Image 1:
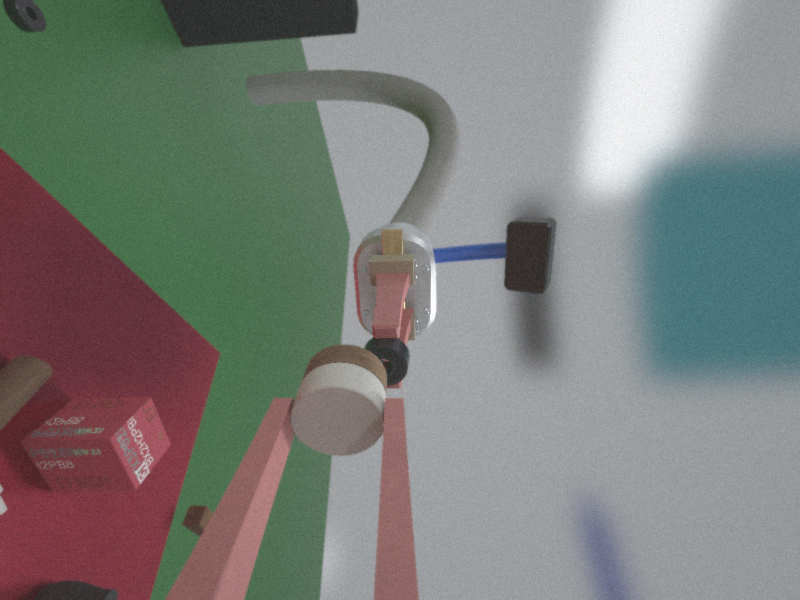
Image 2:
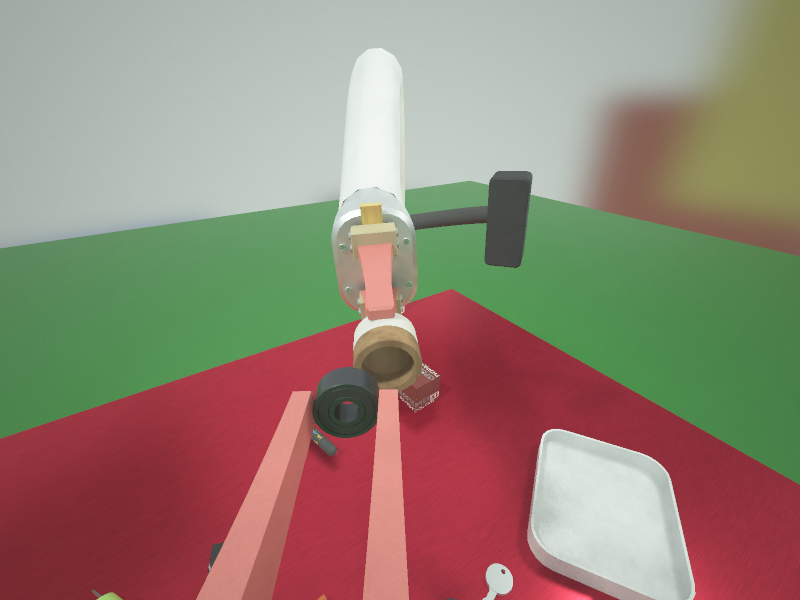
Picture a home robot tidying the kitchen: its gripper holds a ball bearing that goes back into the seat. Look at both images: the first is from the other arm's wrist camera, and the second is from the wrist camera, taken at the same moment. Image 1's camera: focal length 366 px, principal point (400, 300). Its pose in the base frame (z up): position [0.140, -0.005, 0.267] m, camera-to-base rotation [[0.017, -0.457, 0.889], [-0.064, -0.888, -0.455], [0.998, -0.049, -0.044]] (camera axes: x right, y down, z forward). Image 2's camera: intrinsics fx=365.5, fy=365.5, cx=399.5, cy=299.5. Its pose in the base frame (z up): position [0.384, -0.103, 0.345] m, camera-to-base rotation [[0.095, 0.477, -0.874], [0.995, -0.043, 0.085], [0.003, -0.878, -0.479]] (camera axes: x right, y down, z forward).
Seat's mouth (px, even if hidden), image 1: (346, 377)
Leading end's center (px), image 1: (383, 366)
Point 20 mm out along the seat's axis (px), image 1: (352, 348)
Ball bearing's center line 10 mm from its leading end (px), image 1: (386, 354)
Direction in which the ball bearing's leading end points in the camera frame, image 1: [-0.12, 0.46, -0.88]
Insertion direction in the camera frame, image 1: [0.00, 0.46, -0.89]
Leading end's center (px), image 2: (347, 394)
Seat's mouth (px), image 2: (388, 368)
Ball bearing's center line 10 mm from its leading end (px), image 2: (346, 411)
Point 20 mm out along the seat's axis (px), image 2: (391, 400)
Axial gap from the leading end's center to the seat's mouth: 2.74 cm
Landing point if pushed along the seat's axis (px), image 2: (349, 348)
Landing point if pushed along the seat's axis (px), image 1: (380, 407)
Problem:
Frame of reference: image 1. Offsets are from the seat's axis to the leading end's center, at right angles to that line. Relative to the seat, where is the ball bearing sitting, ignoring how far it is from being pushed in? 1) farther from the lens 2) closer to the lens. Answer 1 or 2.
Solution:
1
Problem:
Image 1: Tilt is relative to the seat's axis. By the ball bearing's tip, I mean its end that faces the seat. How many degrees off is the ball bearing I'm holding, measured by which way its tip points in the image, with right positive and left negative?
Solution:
-7°
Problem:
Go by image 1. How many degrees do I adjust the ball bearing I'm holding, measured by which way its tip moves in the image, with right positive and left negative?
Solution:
7°
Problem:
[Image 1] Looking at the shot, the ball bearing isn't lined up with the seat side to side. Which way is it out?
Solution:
Right
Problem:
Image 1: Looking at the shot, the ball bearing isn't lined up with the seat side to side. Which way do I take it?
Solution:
Left
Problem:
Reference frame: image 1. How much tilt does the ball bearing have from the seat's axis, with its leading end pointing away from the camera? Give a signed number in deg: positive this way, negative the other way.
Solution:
2
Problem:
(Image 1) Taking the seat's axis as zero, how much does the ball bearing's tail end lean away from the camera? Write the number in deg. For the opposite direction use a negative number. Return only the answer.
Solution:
-2
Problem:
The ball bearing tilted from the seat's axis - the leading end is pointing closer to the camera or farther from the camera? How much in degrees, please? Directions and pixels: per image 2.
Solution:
Farther, 7 degrees
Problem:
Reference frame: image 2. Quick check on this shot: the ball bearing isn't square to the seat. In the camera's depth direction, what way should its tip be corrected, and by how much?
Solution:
Toward the camera, 7°
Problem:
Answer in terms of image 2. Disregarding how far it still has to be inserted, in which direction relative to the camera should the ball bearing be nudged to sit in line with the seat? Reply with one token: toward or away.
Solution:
away
